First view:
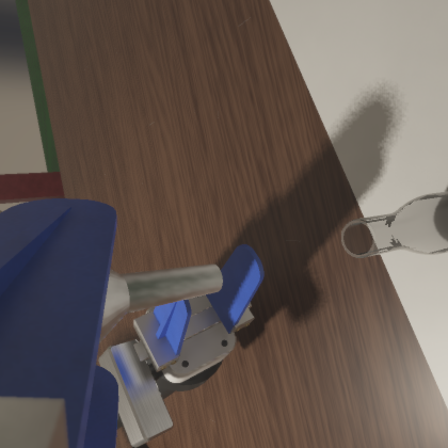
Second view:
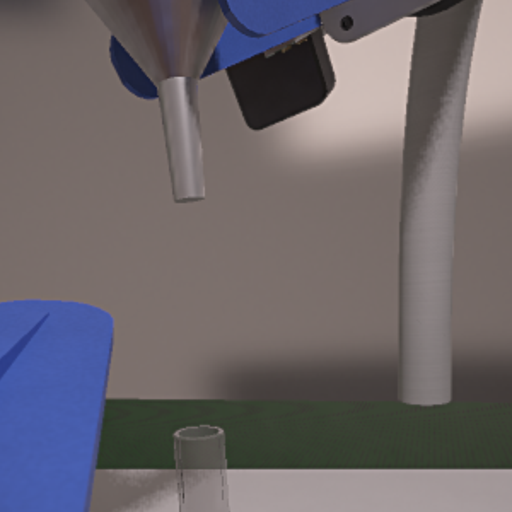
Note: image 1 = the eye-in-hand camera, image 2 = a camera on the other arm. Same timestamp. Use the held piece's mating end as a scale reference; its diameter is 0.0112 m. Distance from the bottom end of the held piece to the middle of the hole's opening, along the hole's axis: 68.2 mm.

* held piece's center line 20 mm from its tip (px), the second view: (181, 125)
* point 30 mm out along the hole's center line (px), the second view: (191, 334)
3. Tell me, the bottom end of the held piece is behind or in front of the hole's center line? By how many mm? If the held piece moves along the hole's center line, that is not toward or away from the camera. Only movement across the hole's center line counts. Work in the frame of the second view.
in front, 3.3 mm
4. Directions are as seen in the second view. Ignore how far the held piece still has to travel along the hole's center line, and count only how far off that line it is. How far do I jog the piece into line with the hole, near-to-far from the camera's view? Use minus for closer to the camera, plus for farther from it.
+3.3 mm
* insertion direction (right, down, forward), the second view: [0.07, 0.99, 0.14]
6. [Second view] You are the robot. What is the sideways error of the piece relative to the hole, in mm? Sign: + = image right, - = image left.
+2.2 mm
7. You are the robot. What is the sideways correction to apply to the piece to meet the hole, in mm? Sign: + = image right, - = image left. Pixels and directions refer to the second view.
-2.2 mm
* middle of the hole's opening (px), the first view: (357, 238)
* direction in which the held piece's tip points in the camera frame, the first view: [0.89, -0.12, 0.45]
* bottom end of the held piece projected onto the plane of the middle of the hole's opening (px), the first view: (354, 248)
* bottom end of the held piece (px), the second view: (189, 199)
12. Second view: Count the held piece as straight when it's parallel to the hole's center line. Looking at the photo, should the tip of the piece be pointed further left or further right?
It should be pointed further left.
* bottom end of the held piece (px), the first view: (214, 277)
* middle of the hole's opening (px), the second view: (198, 431)
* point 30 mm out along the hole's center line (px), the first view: (303, 249)
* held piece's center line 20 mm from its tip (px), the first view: (156, 287)
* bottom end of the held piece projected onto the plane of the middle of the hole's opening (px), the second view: (206, 434)
